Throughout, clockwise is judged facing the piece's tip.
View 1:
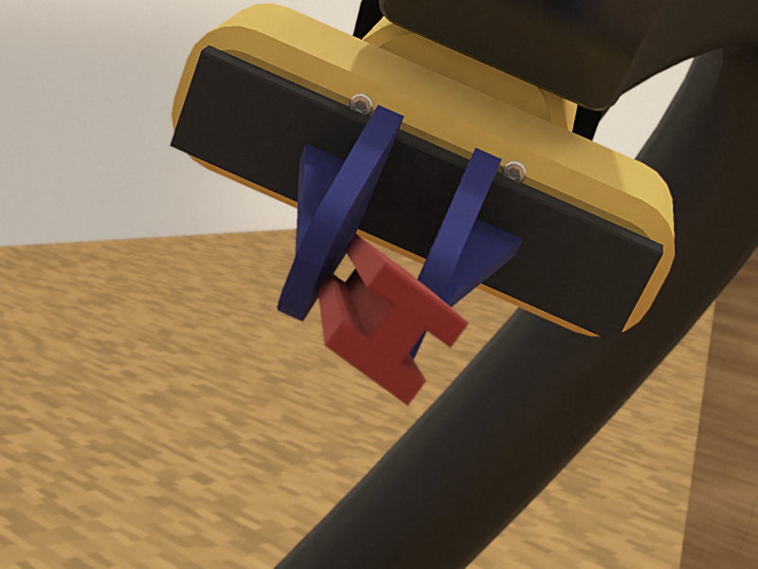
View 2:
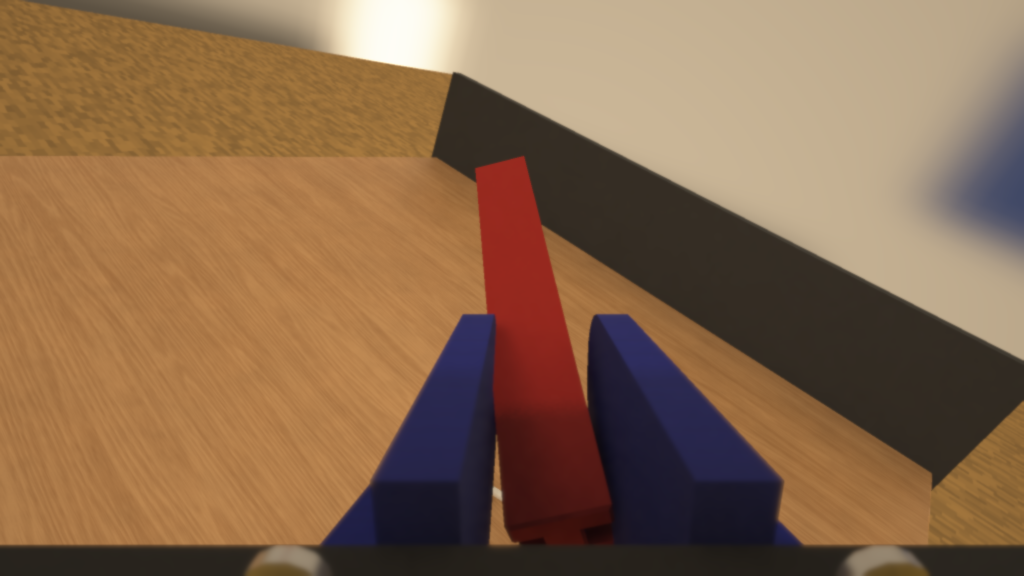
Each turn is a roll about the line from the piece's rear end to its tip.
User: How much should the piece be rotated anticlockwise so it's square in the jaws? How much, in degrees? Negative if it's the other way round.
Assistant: 13
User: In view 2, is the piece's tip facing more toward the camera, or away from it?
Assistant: away
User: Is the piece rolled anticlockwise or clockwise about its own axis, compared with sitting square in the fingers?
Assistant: clockwise
